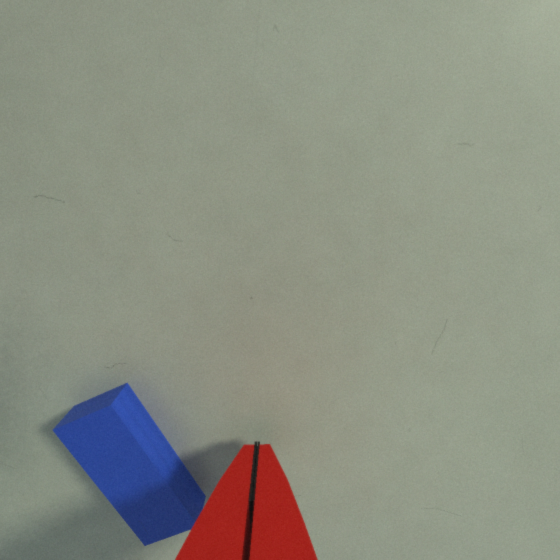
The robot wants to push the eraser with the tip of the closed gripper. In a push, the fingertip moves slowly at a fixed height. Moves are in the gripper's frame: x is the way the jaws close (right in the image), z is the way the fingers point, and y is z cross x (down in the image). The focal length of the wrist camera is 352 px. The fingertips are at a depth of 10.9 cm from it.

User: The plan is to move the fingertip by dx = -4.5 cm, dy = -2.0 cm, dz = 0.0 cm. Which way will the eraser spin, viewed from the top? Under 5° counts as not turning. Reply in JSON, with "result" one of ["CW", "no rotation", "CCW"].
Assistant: {"result": "CCW"}

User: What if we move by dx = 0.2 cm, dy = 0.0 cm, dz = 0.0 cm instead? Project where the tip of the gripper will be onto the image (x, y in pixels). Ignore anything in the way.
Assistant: (264, 460)

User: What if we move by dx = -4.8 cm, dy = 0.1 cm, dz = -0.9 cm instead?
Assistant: (88, 492)
